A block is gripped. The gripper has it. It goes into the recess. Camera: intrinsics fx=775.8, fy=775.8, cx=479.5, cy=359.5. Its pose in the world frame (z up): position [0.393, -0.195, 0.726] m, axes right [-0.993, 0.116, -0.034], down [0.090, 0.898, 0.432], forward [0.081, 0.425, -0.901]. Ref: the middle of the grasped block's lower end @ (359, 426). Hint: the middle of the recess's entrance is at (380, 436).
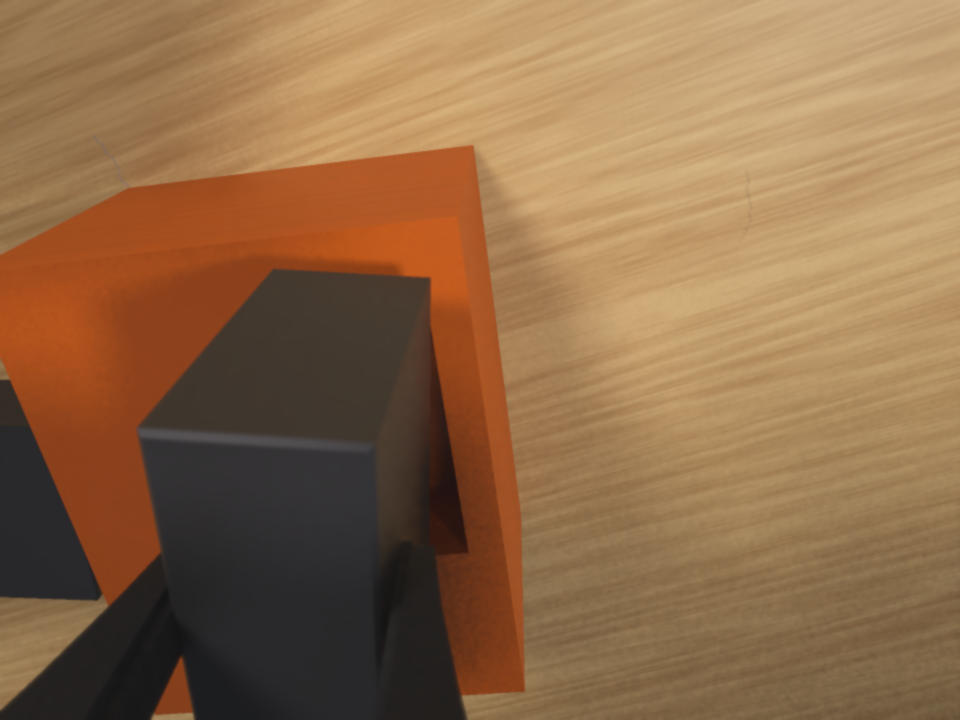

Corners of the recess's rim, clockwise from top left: (278, 301), (423, 285), (468, 553), (345, 562)
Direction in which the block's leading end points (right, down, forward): [0.06, -0.45, 0.89]
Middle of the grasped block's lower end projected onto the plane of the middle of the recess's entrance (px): (368, 399)
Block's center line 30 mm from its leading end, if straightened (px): (301, 594)
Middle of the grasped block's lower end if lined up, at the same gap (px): (372, 465)
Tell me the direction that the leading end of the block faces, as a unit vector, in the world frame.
[-0.03, -0.02, -1.00]
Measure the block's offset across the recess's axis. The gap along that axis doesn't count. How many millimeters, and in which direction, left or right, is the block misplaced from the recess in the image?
3.1 mm, left
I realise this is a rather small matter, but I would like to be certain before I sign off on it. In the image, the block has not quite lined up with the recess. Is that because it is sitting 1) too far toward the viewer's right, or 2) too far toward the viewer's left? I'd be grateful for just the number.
2
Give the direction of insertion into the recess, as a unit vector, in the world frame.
[0.00, 0.00, -1.00]
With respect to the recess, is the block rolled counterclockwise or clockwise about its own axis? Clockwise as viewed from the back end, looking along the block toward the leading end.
Clockwise
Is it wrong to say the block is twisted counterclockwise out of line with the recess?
Yes
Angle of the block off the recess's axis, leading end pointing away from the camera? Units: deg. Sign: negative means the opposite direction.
-2
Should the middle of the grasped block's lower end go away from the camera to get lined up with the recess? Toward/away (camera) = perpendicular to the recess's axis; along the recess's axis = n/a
Yes
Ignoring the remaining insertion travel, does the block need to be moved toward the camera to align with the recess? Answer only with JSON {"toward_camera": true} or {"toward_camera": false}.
{"toward_camera": false}
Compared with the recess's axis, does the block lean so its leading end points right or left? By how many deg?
Right, 1°
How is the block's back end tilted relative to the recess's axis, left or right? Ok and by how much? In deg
Left, 1°
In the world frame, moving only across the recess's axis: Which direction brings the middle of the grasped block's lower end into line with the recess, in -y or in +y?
+y
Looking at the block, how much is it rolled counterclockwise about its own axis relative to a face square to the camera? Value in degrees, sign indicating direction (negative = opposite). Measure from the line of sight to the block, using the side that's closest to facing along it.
20
